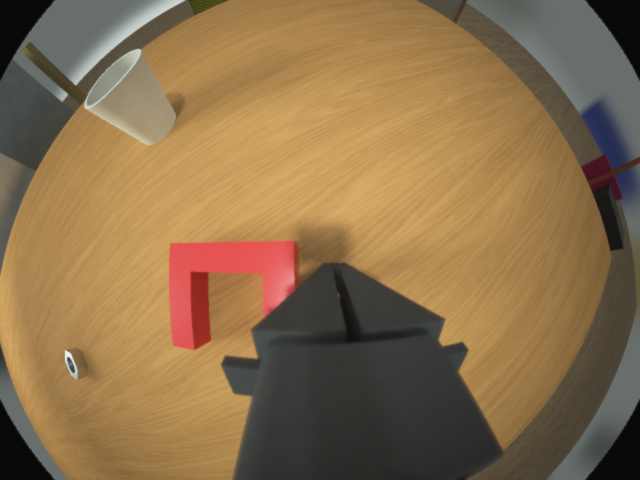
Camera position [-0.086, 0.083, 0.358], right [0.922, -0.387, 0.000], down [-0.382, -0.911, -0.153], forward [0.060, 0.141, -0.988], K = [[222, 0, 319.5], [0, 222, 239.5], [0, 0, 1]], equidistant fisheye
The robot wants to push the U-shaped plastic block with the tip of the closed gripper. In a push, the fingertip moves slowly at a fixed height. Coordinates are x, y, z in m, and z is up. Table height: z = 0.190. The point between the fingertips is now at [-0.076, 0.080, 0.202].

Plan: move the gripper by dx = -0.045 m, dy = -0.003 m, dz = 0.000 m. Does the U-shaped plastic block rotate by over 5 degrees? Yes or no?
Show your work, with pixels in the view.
The push goes from [334, 271] to [276, 300].
In the view, it goes mostly left.
The center of mass is at [231, 288].
The push's line passes below the center of mass.
Pushing left, below the center of mass, turns it clockwise.
Answer: Yes
